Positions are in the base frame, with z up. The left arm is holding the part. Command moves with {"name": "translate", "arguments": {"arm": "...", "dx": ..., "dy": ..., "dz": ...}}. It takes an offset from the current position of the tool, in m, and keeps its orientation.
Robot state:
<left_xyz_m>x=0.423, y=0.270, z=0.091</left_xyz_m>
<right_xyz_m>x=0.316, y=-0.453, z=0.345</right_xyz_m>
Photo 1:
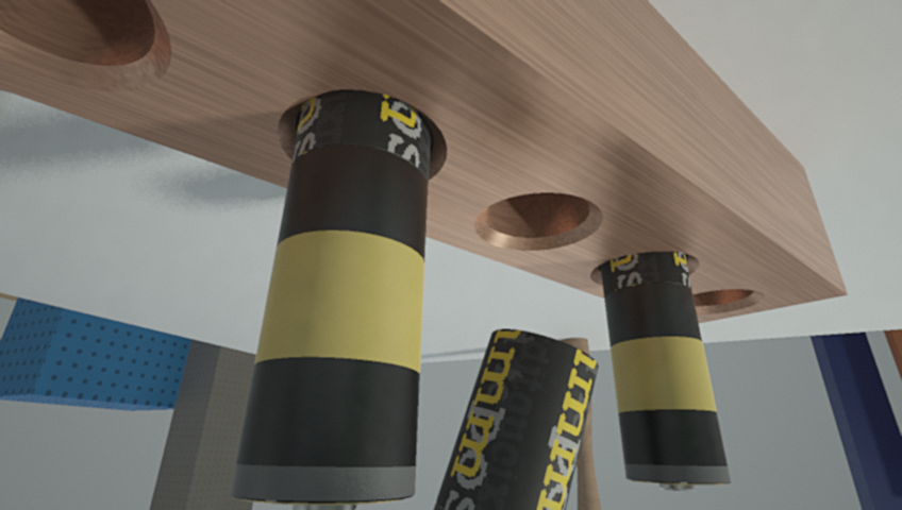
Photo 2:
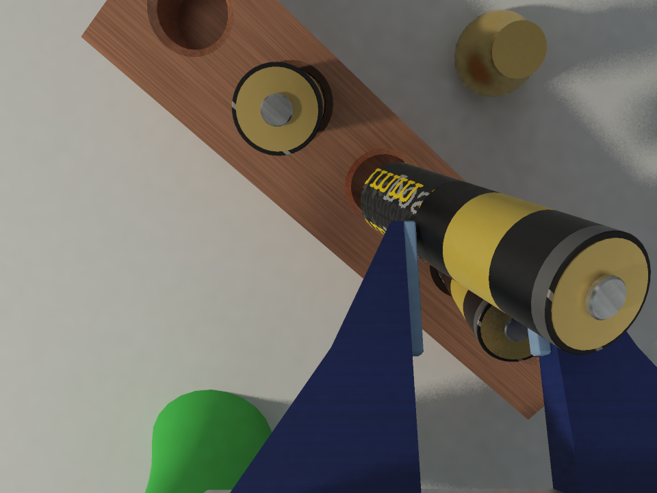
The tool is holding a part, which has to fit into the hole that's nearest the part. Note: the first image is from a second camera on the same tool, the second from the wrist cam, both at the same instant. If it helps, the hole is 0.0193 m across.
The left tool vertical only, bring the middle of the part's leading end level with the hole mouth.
{"name": "translate", "arguments": {"arm": "left", "dx": 0.000, "dy": 0.000, "dz": -0.023}}
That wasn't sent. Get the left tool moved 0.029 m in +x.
{"name": "translate", "arguments": {"arm": "left", "dx": 0.029, "dy": 0.000, "dz": 0.000}}
